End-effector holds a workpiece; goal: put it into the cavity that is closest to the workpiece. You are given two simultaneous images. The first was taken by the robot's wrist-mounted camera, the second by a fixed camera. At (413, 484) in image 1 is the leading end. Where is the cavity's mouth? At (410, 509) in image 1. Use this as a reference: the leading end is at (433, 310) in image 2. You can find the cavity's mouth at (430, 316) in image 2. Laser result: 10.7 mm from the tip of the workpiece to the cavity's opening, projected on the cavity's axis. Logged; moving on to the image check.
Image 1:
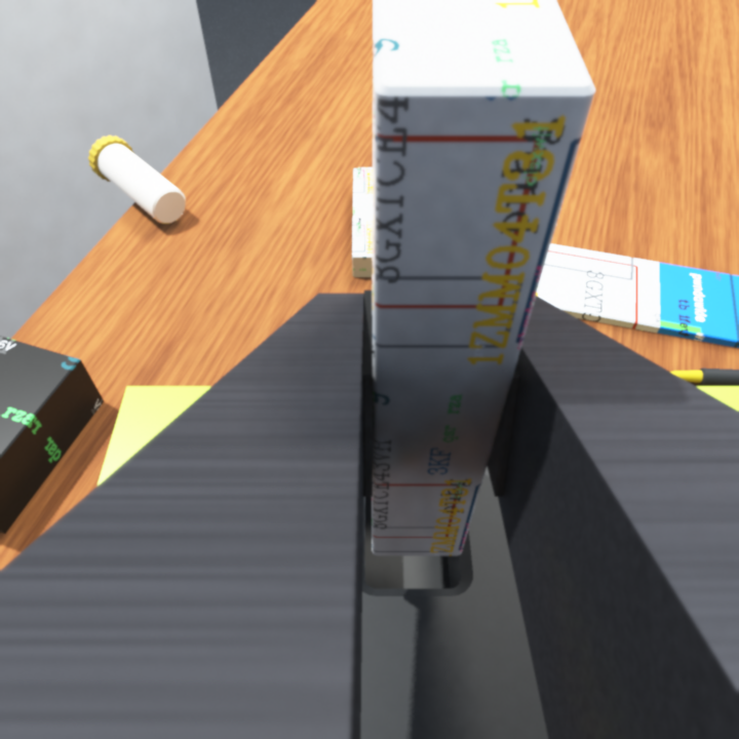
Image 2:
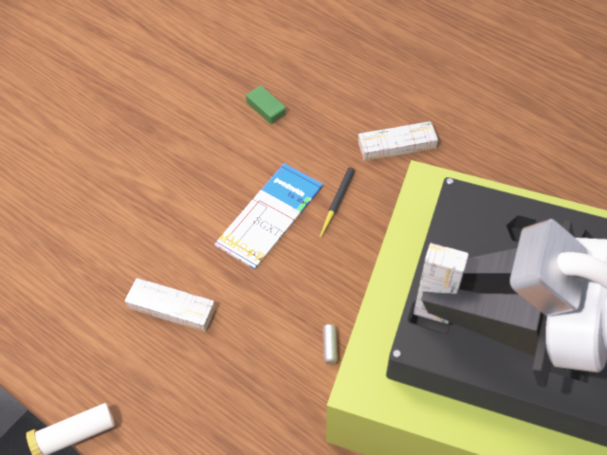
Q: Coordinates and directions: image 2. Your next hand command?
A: It's lined up and straight, so slide it straight in.
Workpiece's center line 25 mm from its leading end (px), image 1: (422, 403)
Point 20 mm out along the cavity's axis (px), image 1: (416, 455)
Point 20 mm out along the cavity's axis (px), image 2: (433, 304)
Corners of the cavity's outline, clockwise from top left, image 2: (415, 301), (452, 312), (446, 332), (409, 321)
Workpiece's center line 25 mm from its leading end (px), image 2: (437, 295)
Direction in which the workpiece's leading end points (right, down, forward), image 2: [0.02, 0.54, 0.84]
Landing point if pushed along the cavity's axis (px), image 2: (431, 317)
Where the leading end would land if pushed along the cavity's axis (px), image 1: (410, 511)

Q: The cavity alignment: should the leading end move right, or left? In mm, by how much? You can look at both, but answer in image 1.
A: Left, 0.1 mm
